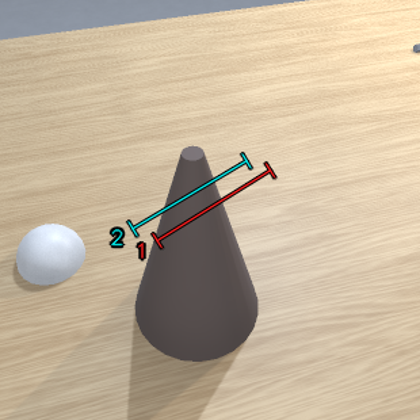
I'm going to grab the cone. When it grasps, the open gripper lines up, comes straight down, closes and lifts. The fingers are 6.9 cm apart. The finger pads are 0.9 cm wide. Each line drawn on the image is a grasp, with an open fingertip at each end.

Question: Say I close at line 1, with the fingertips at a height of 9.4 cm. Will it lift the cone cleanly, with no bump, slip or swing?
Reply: No.
